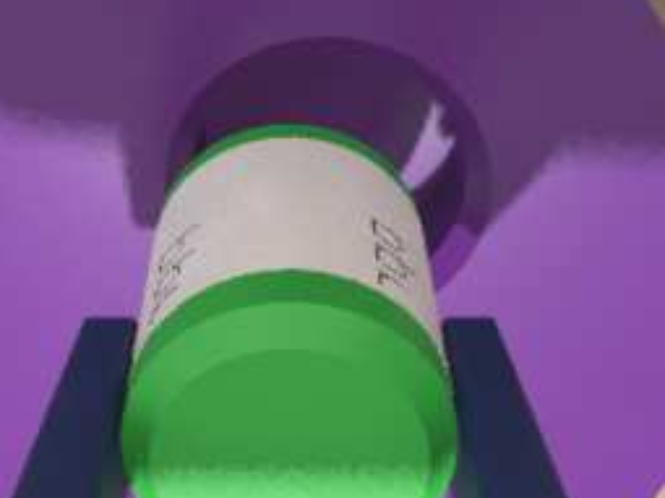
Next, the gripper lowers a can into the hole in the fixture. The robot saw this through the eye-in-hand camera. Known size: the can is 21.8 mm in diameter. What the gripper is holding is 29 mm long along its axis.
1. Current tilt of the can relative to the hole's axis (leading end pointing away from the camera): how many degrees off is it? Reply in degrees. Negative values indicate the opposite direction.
-1
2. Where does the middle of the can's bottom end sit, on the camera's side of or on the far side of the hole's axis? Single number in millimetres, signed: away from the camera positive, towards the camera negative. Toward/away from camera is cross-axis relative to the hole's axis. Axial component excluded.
3
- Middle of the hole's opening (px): [327, 190]
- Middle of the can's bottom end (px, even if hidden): [289, 231]
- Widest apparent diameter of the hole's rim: 279 px
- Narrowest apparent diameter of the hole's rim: 247 px
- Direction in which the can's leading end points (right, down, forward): [0.00, -0.41, 0.91]
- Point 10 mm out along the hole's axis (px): [325, 249]
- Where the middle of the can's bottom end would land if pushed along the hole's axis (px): [290, 220]
